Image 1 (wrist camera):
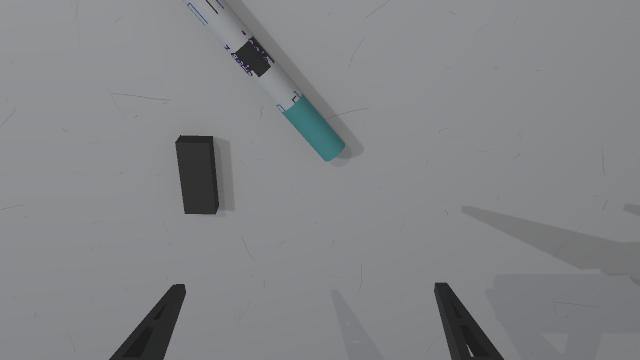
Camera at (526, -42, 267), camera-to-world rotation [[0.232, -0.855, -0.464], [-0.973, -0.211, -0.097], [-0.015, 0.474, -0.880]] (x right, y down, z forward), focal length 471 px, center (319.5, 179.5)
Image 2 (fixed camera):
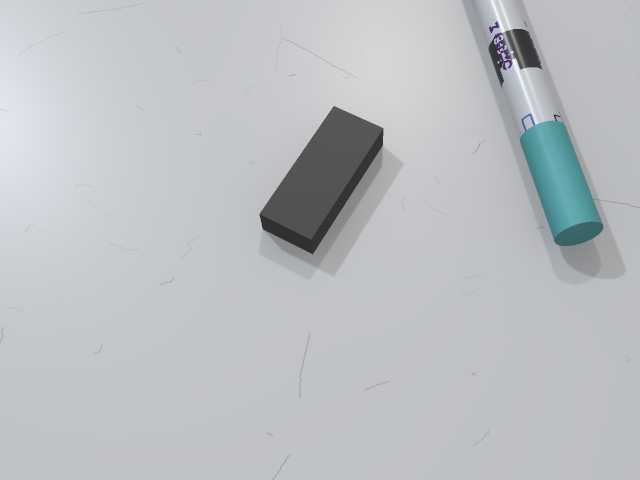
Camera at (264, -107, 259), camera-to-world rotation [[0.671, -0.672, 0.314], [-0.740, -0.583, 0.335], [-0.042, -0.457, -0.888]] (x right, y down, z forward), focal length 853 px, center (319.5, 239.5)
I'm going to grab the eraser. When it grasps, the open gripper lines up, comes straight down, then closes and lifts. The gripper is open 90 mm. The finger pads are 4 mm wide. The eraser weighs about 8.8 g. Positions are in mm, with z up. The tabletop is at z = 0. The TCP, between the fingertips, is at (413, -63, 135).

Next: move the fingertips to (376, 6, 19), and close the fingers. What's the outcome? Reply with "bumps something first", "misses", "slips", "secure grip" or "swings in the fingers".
misses
